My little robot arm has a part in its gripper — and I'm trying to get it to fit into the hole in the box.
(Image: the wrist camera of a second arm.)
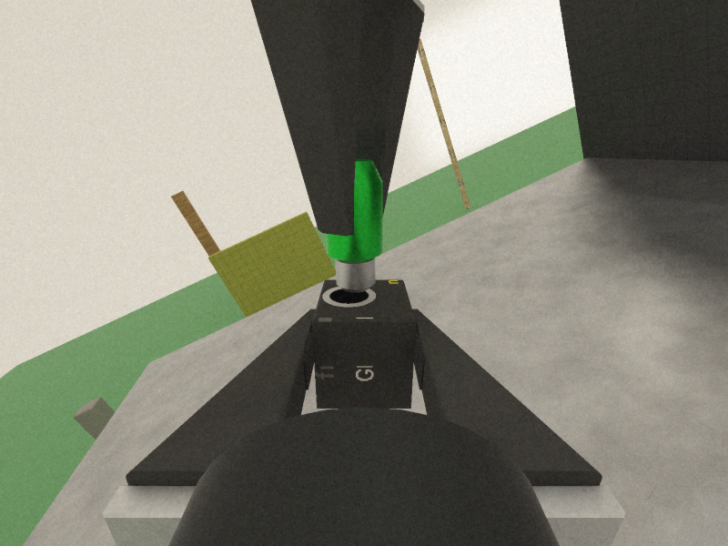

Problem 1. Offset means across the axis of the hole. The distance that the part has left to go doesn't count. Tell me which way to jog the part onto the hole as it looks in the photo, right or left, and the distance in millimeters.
Left, 2.5 millimeters
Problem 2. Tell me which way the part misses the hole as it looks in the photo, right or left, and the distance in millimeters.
Right, 2.5 millimeters
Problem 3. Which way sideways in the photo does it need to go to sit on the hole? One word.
left
